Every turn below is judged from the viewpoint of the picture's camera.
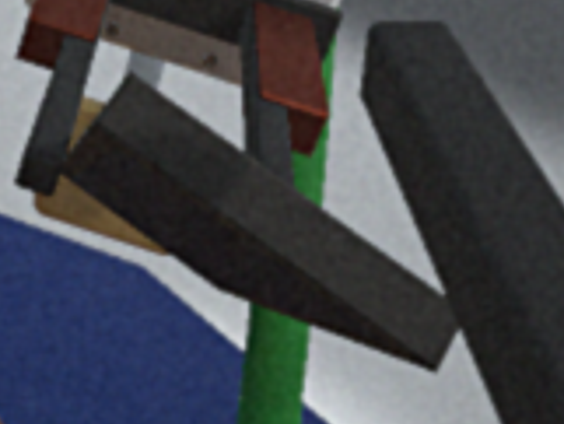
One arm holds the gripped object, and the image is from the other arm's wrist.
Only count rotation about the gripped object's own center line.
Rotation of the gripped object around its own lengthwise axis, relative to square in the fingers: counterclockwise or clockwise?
Clockwise

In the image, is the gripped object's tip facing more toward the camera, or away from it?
Toward

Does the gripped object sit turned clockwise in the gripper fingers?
Yes
